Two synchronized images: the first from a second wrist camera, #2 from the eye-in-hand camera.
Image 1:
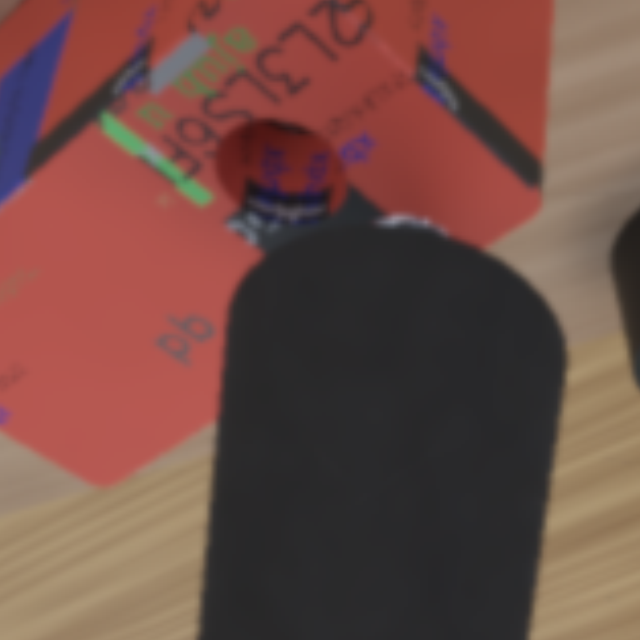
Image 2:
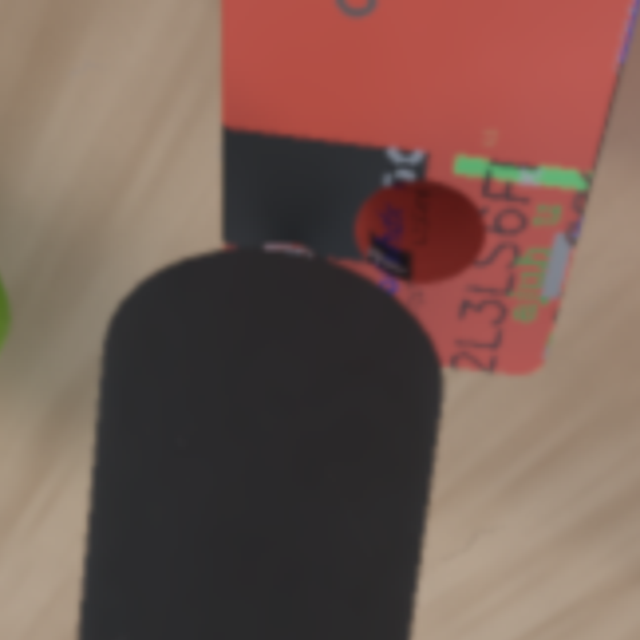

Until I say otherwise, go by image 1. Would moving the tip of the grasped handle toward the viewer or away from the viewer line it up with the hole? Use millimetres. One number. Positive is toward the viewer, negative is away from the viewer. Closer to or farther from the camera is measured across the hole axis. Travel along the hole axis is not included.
+3.1
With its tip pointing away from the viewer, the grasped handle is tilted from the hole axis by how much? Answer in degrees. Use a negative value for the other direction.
0
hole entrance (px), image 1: (281, 173)
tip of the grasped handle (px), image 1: (409, 255)
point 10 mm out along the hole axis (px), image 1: (266, 258)
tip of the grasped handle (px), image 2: (285, 285)
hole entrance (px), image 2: (420, 233)
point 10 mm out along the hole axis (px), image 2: (416, 316)
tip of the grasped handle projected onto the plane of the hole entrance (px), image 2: (288, 258)
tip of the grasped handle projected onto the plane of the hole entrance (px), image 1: (412, 229)
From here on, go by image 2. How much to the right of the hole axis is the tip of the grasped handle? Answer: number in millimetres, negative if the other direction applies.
-11.5
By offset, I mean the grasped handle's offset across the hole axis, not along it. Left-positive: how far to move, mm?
-11.5 mm
